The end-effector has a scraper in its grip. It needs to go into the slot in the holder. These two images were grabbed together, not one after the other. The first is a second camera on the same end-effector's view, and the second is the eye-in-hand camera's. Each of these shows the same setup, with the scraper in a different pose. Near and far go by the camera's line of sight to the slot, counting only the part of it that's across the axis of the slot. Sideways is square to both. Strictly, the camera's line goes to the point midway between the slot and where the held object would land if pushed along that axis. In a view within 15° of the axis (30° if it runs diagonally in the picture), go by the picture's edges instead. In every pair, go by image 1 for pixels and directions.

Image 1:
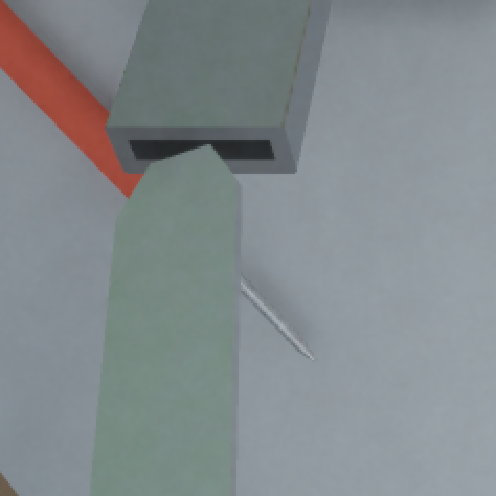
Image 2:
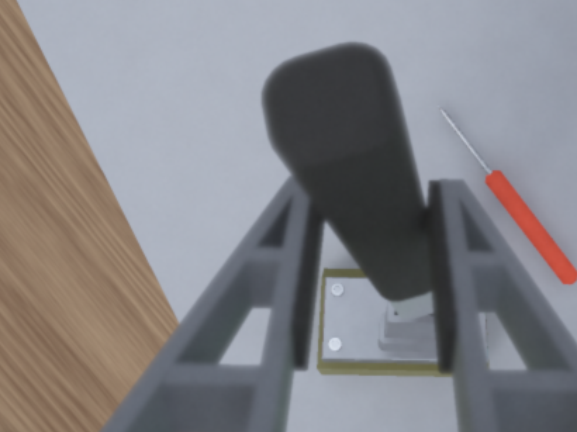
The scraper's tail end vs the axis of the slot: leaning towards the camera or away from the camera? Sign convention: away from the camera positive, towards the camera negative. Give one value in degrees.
-4.1
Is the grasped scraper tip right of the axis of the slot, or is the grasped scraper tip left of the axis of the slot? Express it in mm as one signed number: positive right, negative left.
-2.1
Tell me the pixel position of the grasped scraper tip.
(181, 155)

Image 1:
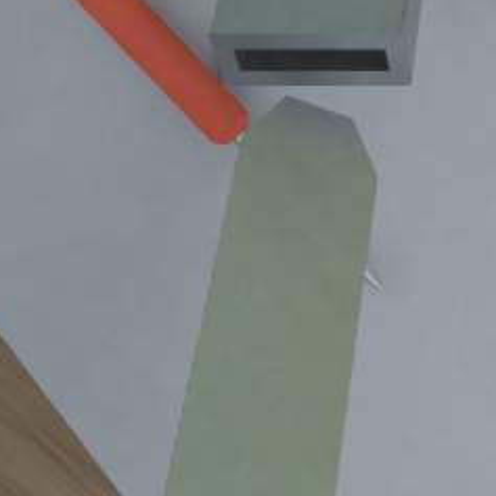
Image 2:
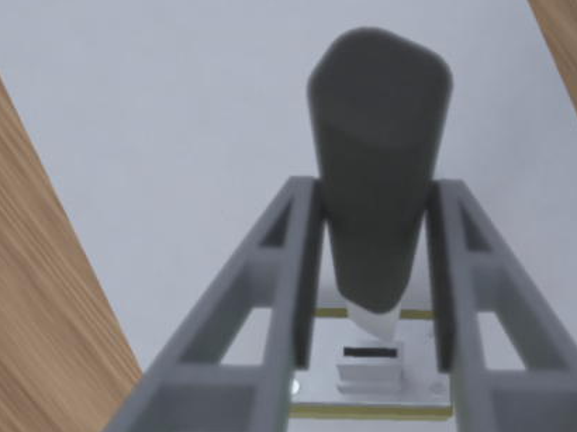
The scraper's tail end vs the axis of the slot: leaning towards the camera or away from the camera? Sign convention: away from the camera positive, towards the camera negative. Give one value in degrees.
0.0
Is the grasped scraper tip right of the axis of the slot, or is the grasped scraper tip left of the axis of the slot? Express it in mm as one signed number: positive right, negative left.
1.7
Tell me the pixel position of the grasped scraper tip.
(319, 108)

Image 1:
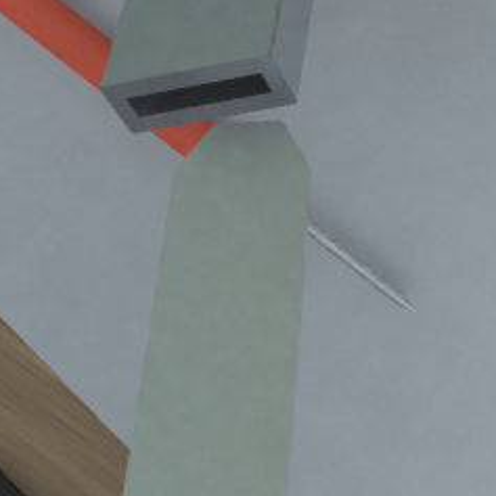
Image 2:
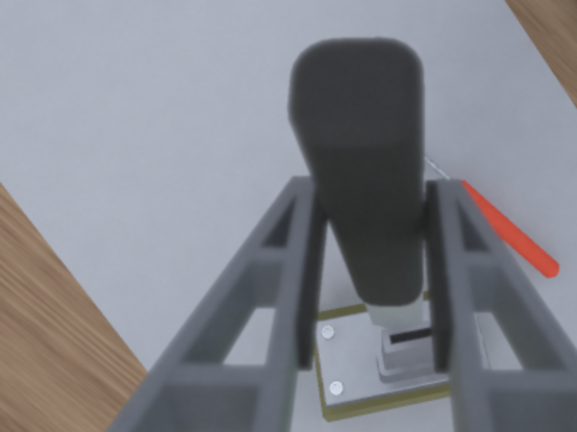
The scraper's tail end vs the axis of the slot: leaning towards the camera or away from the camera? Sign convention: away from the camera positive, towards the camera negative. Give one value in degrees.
-1.9
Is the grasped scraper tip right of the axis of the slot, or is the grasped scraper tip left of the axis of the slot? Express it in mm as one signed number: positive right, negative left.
6.0
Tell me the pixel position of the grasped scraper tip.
(248, 123)

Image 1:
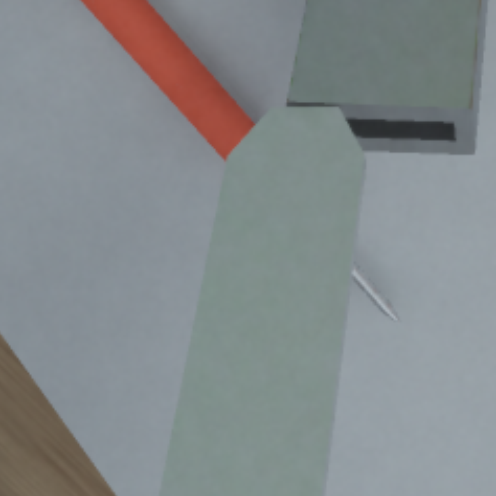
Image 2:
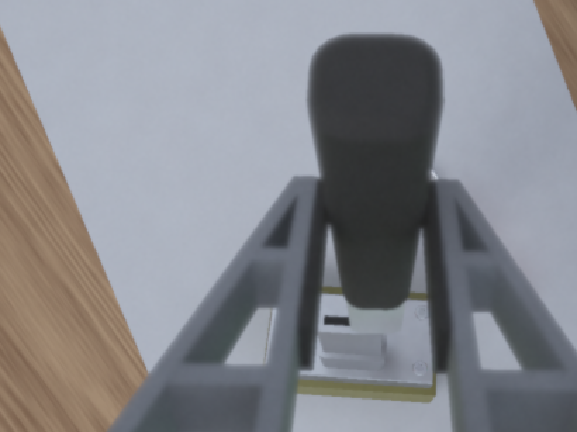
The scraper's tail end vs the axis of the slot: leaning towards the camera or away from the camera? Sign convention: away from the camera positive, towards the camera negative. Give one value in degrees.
-0.3
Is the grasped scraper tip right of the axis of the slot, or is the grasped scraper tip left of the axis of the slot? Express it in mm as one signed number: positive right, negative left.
-9.0
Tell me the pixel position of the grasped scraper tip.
(305, 109)

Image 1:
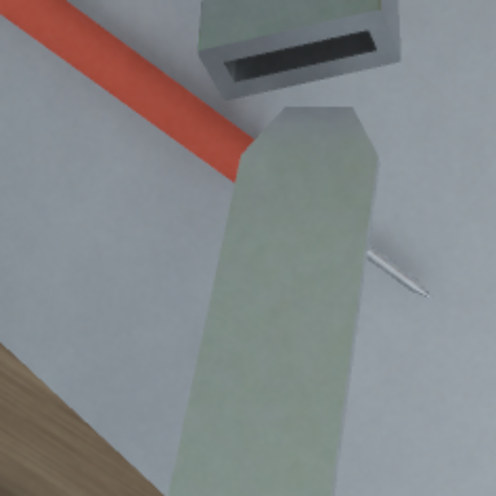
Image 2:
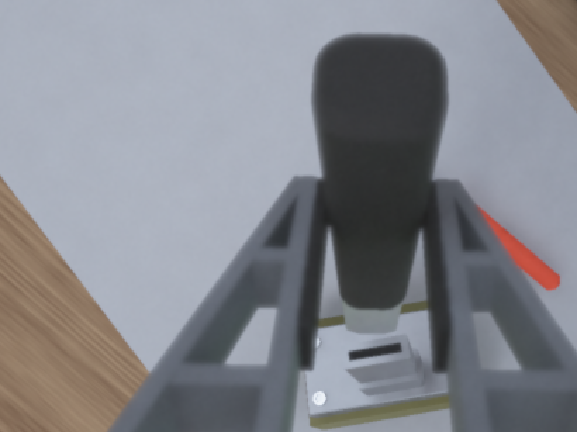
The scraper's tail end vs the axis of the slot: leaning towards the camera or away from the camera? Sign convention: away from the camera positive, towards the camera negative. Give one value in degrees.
2.2
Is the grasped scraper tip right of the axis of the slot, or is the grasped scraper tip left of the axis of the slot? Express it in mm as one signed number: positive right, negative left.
2.1
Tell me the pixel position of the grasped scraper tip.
(319, 108)
